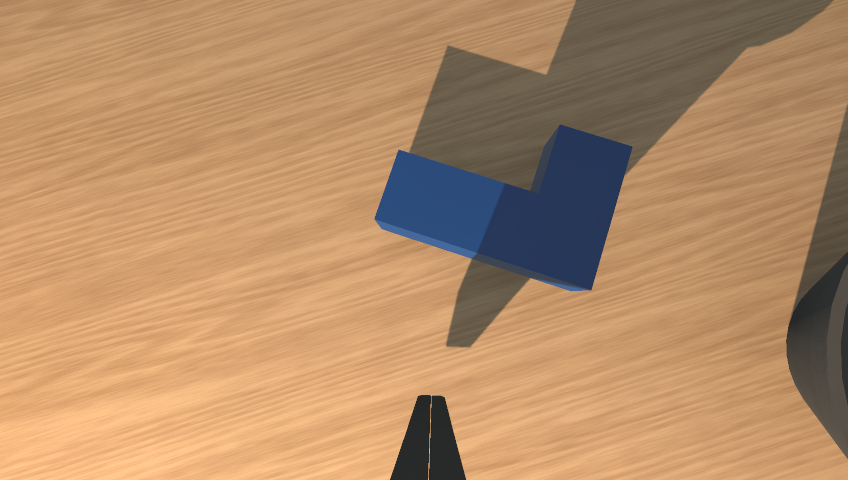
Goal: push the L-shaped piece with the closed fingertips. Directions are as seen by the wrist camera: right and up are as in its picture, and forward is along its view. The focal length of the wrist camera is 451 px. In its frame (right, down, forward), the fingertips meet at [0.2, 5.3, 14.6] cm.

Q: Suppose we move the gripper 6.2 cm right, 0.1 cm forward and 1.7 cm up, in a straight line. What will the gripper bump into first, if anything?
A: Nothing
